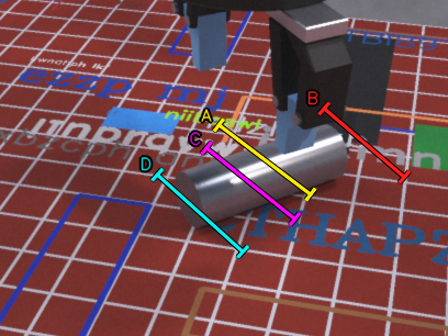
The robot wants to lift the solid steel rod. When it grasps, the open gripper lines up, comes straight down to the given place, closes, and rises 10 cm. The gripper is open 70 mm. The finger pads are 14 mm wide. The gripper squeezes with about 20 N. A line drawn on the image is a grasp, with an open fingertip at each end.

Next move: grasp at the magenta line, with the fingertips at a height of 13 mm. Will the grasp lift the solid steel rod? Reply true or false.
true
